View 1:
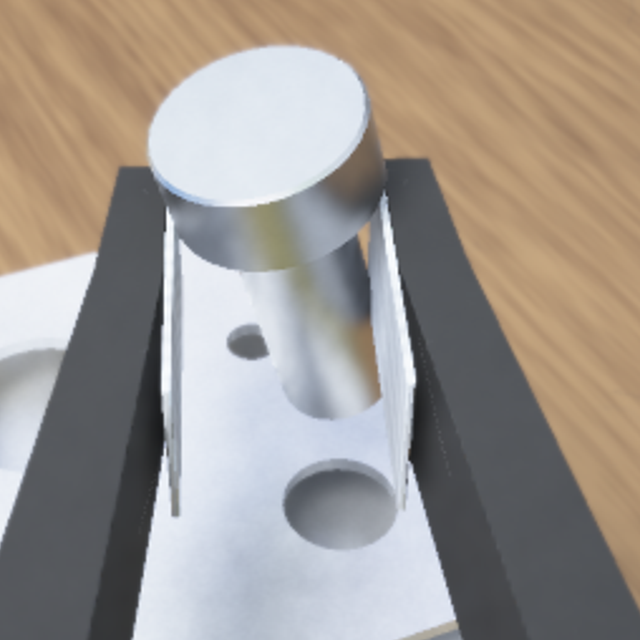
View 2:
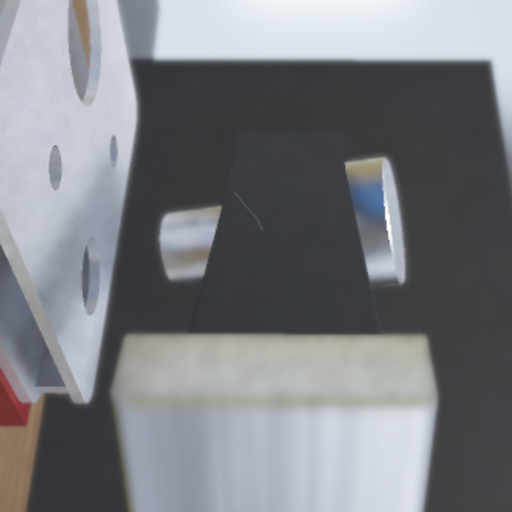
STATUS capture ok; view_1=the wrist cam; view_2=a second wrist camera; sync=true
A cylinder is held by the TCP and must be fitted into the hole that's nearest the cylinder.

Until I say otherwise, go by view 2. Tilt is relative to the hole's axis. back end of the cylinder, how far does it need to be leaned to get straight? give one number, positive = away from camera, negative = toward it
+12°

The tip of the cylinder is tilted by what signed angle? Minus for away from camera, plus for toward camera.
-12°

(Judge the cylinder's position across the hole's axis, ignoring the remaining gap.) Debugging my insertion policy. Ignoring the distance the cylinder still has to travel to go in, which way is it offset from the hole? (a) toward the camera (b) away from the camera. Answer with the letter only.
b

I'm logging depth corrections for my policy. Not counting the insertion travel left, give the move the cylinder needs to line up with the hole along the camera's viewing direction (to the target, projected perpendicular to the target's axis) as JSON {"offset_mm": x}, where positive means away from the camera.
{"offset_mm": -8}

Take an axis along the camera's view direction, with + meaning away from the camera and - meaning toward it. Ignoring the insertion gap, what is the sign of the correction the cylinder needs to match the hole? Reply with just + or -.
-

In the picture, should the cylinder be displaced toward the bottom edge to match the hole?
Yes

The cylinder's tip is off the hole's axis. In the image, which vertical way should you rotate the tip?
Up
